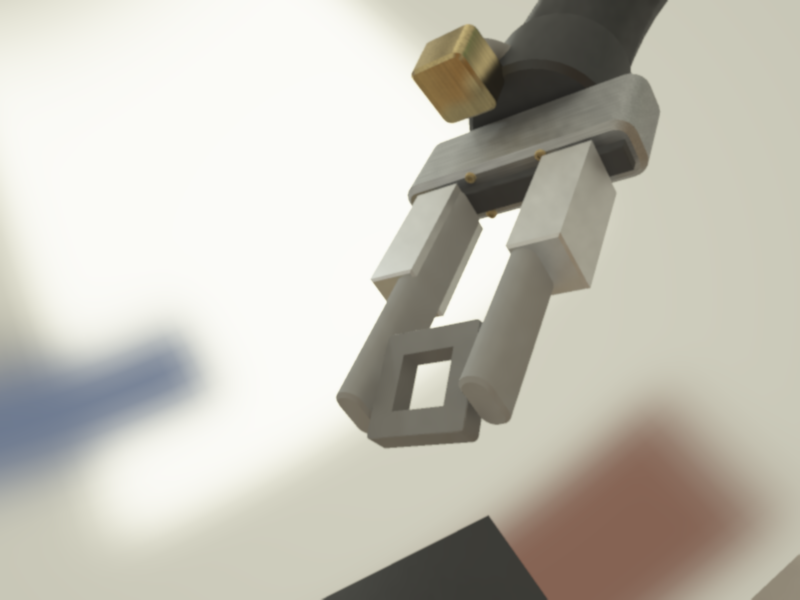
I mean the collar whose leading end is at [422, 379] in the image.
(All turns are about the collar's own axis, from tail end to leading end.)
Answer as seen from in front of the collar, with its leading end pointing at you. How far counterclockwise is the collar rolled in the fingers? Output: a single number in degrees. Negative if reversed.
0
